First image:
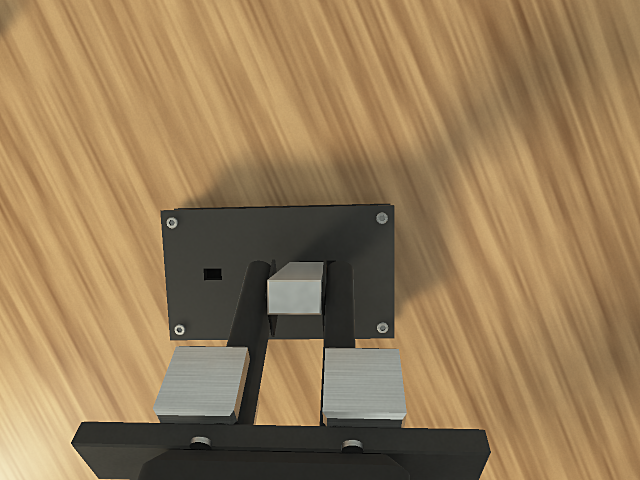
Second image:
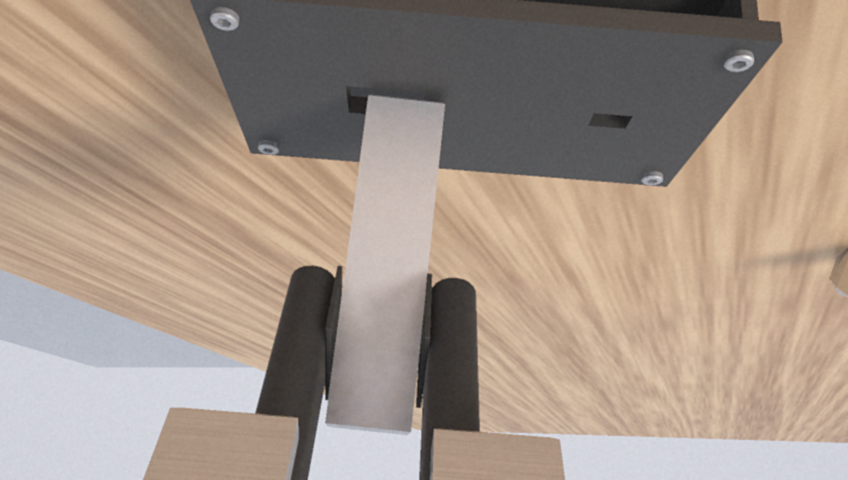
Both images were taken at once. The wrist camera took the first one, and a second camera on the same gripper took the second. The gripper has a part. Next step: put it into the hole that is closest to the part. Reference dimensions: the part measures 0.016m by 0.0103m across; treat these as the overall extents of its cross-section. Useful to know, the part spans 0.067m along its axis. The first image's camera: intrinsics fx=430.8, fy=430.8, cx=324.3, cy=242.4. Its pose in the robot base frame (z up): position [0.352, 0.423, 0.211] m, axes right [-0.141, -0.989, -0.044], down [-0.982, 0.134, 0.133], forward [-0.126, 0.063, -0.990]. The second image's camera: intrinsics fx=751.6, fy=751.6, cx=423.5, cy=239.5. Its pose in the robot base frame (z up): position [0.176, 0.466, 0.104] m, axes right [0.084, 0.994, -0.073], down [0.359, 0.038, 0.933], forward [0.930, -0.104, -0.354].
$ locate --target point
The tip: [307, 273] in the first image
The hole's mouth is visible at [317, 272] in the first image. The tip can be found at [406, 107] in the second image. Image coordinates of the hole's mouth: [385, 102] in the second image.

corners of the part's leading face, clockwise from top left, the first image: [291, 263], [324, 263], [324, 283], [291, 283]
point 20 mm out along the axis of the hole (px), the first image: [315, 282]
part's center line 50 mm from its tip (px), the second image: [379, 340]
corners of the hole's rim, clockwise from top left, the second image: [345, 86], [425, 92], [423, 118], [348, 112]
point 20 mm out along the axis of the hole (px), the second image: [376, 187]
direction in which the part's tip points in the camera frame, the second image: [0.10, -0.96, 0.26]
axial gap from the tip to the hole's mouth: 1 mm
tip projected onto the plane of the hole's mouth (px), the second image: [406, 104]
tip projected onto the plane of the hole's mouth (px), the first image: [307, 272]
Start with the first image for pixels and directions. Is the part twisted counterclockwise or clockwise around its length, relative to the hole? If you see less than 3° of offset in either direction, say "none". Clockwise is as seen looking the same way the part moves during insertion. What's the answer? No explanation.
none
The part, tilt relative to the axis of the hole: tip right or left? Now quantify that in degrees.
left, 1.4°
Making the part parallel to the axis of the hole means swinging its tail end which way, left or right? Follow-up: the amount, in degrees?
left, 1.4°
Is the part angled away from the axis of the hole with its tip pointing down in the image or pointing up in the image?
down
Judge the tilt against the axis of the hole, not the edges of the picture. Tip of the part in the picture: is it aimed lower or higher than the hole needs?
lower
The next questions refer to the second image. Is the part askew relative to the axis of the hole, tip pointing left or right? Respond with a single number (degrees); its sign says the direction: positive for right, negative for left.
1.2
